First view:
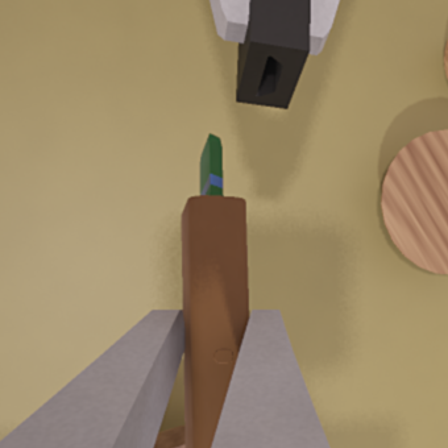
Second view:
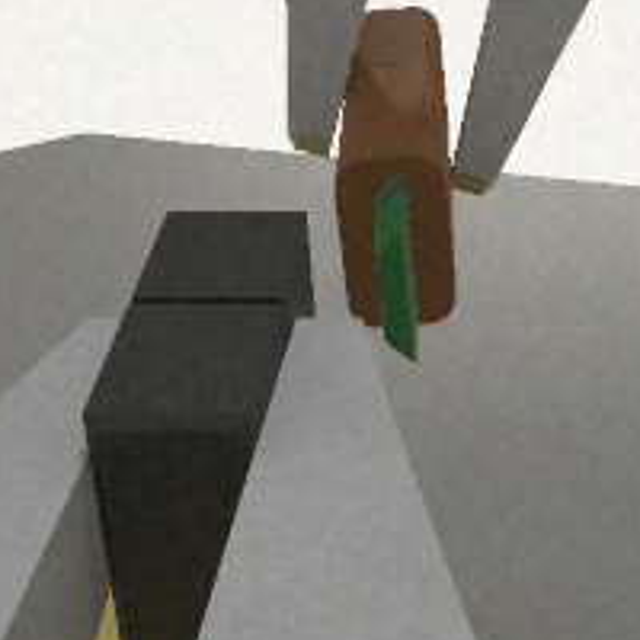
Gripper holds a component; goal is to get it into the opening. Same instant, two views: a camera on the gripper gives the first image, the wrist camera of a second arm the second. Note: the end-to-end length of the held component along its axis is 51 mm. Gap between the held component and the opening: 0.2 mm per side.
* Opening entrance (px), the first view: (270, 78)
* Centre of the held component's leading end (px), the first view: (211, 145)
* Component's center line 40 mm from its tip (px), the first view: (217, 402)
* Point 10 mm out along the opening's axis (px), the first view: (268, 136)
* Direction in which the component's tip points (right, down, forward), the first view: [-0.05, -0.99, 0.13]
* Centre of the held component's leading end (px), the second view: (394, 299)
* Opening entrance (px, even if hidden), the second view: (250, 335)
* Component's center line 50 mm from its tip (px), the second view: (400, 82)
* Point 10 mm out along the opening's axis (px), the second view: (272, 263)
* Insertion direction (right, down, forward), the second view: [0.00, 0.51, -0.86]
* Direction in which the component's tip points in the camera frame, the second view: [0.08, 0.43, -0.90]
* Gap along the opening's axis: 11.1 mm
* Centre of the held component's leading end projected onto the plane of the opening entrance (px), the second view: (380, 381)
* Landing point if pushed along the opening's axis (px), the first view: (214, 81)
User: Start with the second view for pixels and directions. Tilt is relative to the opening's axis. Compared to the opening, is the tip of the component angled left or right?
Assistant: Right.
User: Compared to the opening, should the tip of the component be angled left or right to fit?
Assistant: Left.
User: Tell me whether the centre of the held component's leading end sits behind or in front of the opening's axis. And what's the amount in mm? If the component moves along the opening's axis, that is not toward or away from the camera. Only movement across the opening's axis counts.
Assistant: Behind, 1.3 mm
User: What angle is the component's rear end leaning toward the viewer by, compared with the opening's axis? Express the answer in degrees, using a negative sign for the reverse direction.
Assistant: -6
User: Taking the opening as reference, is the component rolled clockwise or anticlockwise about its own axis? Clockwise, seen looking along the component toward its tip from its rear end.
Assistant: Clockwise
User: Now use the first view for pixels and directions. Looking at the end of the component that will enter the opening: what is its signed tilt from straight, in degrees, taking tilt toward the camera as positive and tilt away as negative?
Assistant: 5°
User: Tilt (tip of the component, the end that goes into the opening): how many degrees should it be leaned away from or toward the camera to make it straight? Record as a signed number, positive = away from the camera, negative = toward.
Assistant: 5°
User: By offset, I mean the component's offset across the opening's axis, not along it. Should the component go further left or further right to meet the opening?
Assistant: right
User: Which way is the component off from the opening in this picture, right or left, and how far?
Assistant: Left, 8.7 mm
